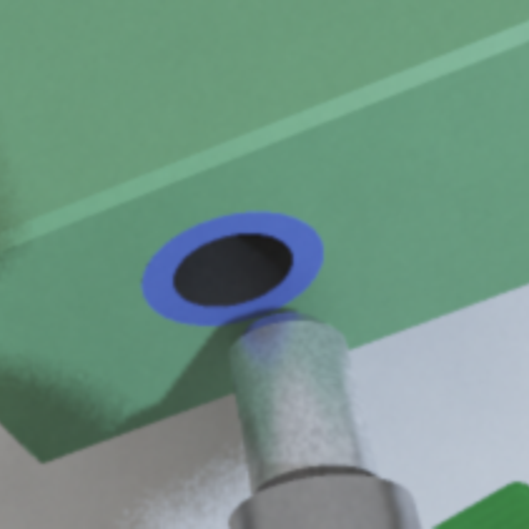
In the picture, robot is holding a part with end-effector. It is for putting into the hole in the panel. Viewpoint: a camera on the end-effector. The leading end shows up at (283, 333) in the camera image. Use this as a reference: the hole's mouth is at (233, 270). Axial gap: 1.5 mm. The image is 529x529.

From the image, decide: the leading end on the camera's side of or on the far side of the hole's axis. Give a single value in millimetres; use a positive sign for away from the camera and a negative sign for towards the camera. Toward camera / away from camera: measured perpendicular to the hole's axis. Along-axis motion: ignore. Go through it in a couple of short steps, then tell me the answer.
Leading end at (283, 333), hole at (233, 270)
Gap along the axis ≈ 1.5 mm
Pushed straight in, it lands at (278, 316)
Its miss has a component of 56.1 px away from the camera
Scale that way ≈ 6.52 px/mm
Offset = 56.1 / 6.52 = 8.6 mm
Answer: 8.6
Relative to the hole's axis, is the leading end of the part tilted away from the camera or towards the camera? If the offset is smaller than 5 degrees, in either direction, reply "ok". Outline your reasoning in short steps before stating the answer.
If it were straight, the part would be seen about 62° from end-on
It's seen about 64° from end-on
Its rear end leans 64 - 62 = 2° away from the camera, so its leading end points towards the camera
Answer: ok
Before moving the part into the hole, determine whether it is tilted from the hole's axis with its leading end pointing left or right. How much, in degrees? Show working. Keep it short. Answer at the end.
Leading end at (283, 333)
10 mm back along its center line: (309, 458)
If it were straight, that would be at (321, 453)
The difference has a component of 12.7 px left
At about 12.65 px/mm, that's 12.7 / 12.65 = 1.0 mm
Its rear end leans asin(1.0 / 10) = 6° that way, so its leading end points right
Answer: Right, 6 degrees
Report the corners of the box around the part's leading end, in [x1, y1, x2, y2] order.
[243, 312, 323, 353]
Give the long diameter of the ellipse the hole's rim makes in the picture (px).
123 px
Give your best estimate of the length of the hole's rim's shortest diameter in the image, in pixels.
70 px
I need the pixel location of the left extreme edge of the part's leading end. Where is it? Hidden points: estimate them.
(243, 340)
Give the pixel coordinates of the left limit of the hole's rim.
(174, 287)
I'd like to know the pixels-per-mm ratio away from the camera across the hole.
6.9
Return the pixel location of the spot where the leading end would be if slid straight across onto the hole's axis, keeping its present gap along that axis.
(238, 287)
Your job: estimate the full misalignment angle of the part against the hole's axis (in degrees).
6 degrees
